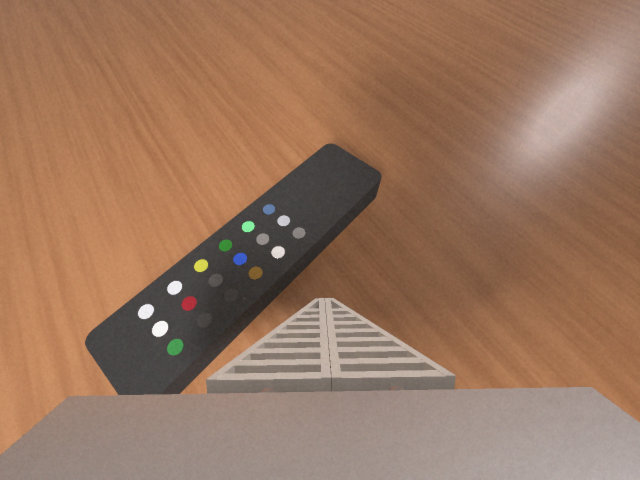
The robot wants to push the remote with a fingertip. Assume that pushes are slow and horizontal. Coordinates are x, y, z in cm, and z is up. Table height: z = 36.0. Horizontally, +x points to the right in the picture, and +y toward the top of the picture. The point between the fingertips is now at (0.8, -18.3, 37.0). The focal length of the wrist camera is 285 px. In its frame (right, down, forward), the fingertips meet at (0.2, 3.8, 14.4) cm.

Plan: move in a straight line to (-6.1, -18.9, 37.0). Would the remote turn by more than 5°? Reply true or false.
true
